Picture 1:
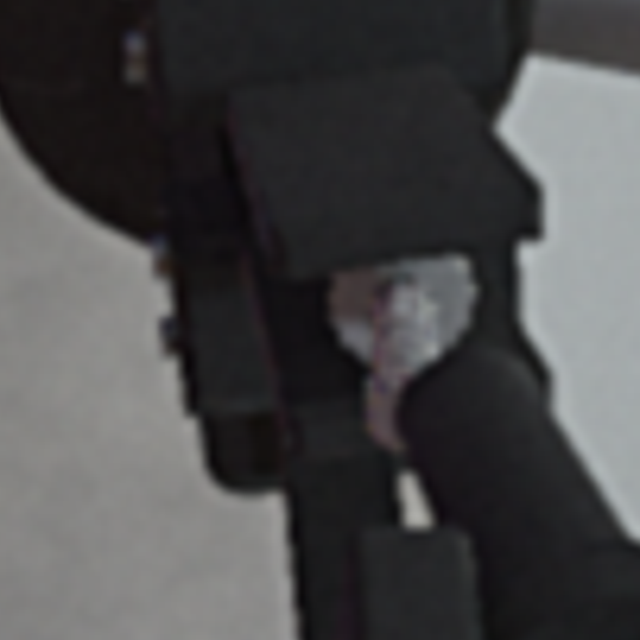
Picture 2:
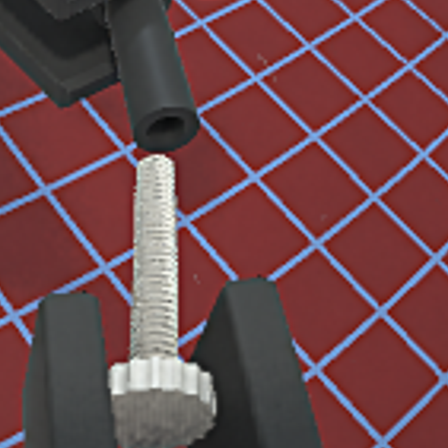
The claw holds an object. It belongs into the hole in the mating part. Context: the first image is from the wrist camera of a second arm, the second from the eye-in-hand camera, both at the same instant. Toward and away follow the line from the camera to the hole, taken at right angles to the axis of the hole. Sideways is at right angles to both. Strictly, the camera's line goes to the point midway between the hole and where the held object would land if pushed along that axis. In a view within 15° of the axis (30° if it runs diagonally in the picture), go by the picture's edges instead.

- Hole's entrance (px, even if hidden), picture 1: [466, 410]
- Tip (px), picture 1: [406, 415]
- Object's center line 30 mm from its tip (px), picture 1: [401, 294]
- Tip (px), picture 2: [155, 168]
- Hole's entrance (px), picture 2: [166, 130]
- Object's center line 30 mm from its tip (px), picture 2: [152, 403]
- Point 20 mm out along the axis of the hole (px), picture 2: [205, 286]
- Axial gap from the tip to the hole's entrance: 3.1 mm
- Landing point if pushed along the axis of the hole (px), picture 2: [150, 146]
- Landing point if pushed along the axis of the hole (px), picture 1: [417, 442]

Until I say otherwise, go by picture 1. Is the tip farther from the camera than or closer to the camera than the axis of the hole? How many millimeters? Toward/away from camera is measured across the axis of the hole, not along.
Farther, 0.5 mm

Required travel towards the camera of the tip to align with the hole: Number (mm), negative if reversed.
0.5

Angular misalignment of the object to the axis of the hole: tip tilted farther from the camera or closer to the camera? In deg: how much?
Closer, 13°

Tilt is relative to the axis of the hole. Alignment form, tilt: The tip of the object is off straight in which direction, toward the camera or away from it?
The tip is off straight by 13° toward the camera.

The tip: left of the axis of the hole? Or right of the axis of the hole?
Left

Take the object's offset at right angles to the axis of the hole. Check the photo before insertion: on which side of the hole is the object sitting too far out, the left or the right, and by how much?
The left, 2.8 mm

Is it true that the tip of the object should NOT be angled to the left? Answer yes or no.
yes

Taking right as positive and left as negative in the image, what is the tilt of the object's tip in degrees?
-5°

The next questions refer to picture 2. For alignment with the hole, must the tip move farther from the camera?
No
